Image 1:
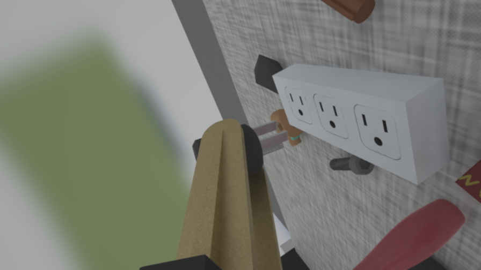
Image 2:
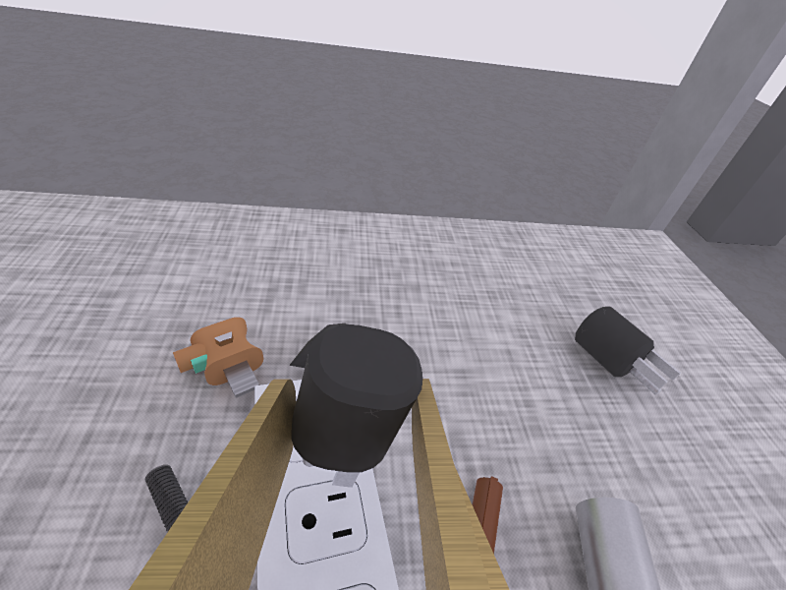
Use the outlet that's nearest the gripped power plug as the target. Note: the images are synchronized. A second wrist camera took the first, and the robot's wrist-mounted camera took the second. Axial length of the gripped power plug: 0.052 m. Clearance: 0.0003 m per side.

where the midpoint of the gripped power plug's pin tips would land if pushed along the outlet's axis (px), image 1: [323, 112]
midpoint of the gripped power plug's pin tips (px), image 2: [327, 462]
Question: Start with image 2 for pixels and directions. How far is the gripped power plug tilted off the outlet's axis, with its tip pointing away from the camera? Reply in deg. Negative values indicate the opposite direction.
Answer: -3.3
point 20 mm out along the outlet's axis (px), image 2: [326, 496]
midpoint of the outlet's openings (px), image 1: [330, 116]
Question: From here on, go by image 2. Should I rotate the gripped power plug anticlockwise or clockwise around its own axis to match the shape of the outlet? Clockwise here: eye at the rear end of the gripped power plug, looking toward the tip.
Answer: anticlockwise
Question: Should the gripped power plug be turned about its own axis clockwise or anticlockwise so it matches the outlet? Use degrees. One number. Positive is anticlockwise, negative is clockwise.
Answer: +13.9
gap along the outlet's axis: 31.2 mm
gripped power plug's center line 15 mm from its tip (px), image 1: [259, 144]
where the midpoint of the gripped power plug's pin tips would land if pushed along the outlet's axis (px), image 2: [326, 499]
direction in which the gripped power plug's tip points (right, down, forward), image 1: [0.92, -0.32, 0.25]
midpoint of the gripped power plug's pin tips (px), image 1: [282, 136]
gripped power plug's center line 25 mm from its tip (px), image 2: [345, 419]
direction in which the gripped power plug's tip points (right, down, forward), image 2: [-0.29, 0.74, 0.60]
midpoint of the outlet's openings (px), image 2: [325, 517]
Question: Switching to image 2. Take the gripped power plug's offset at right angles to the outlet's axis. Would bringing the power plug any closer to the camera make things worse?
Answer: No
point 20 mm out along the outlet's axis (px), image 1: [303, 132]
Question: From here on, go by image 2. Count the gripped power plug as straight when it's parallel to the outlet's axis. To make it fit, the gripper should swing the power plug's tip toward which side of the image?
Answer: Right
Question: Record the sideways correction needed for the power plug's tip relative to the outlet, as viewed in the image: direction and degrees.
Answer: Right, 10.3°
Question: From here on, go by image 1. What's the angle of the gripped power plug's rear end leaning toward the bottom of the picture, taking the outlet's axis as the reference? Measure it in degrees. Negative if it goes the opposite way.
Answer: -10.0
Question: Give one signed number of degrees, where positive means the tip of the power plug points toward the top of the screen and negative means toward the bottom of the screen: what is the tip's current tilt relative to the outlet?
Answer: -10.0
